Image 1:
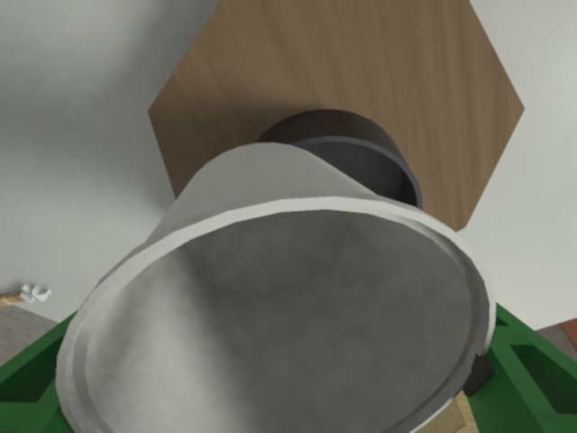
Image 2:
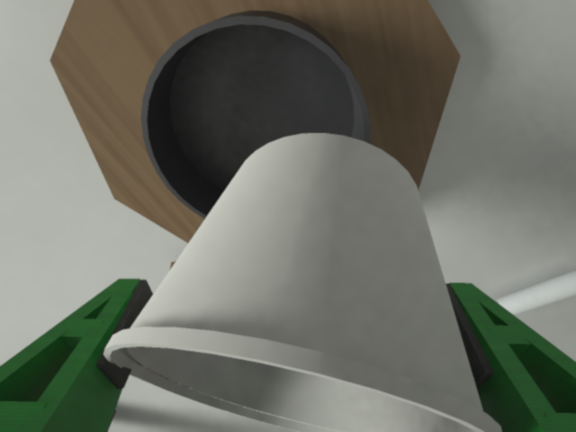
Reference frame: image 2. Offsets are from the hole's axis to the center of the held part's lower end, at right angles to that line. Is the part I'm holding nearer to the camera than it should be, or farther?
It's farther than it should be.

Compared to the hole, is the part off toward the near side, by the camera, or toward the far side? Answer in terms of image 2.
Toward the far side, 11.0 mm.

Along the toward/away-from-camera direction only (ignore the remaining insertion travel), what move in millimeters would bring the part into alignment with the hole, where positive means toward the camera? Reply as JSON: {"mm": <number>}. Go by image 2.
{"mm": 11.0}

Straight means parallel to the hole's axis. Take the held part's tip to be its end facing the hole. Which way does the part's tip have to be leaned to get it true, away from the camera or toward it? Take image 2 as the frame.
Away

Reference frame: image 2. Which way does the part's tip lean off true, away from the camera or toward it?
Toward

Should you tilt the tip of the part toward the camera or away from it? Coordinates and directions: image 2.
away

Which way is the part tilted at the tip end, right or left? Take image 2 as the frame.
Right

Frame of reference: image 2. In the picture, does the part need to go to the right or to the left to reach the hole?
It needs to go to the left.

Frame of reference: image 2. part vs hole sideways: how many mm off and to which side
20.3 mm, right
